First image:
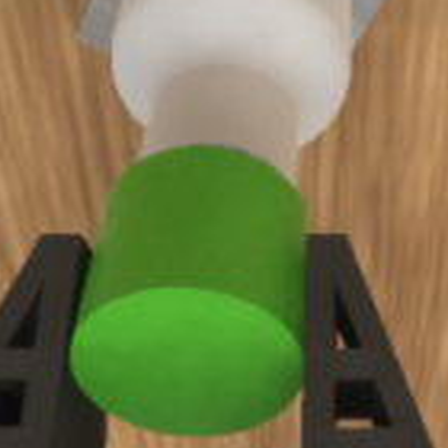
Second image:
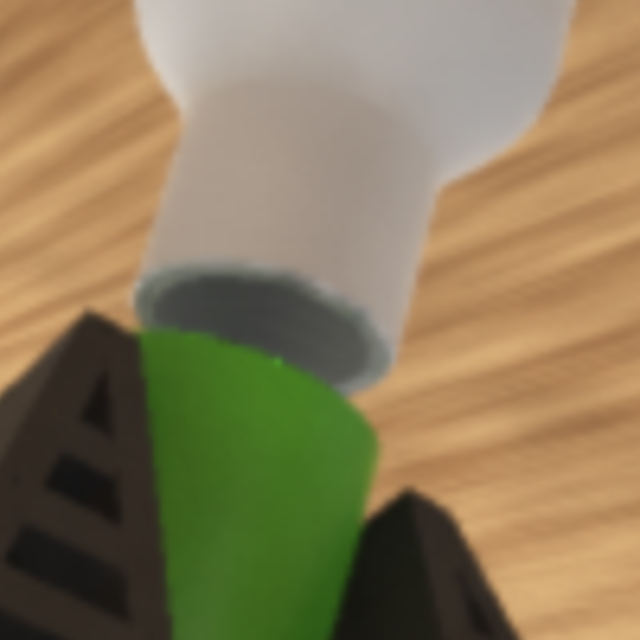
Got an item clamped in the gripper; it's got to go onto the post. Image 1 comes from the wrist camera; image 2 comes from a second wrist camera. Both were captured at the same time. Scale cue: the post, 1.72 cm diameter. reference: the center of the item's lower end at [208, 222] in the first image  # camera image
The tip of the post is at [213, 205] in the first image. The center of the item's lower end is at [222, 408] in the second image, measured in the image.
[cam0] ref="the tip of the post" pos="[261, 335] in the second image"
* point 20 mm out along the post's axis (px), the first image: [194, 356]
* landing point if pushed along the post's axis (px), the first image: [212, 190]
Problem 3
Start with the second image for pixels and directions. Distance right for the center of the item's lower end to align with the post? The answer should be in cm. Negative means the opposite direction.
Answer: 0.11
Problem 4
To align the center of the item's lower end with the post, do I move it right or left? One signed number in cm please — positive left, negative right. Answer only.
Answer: -0.11
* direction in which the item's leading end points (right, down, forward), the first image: [-0.01, -0.66, 0.75]
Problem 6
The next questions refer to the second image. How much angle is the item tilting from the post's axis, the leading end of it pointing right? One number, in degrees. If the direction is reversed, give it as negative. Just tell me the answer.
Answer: 2
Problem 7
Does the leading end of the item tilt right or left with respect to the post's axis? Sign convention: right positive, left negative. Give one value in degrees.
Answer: 2
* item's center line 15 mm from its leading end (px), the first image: [193, 334]
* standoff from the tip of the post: 0.48 cm
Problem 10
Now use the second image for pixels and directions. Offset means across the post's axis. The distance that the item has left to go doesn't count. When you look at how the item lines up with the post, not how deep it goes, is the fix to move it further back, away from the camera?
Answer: No
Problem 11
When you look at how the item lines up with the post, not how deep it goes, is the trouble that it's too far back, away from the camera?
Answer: Yes
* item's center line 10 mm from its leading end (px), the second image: [177, 551]
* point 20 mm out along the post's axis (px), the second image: [182, 623]
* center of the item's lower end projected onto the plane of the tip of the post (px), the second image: [240, 343]
